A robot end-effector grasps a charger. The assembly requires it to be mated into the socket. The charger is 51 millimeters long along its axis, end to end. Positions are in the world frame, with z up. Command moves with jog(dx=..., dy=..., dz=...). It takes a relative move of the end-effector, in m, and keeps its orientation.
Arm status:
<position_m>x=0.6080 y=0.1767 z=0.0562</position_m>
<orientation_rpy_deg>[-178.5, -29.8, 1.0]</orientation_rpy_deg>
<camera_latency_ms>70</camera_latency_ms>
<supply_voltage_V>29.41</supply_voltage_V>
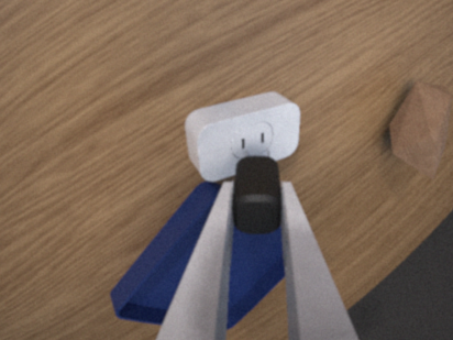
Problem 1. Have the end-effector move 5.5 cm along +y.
jog(dx=0.0000, dy=0.0550, dz=0.0000)
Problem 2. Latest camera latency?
70 ms
